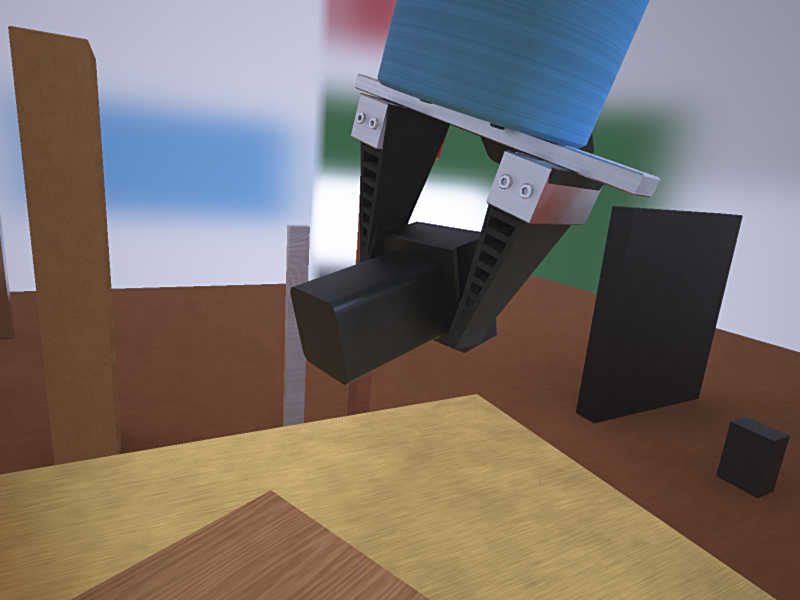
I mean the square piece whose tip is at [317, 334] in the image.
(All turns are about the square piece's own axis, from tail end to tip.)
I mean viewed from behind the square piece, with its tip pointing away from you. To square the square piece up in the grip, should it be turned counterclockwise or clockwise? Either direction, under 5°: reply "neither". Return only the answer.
counterclockwise

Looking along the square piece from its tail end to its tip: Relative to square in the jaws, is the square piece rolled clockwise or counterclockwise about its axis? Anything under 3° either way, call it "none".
clockwise

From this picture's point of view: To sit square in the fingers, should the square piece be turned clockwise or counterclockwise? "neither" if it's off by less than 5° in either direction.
clockwise

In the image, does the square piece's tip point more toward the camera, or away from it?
toward

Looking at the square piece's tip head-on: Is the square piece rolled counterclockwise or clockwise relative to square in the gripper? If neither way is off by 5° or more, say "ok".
counterclockwise
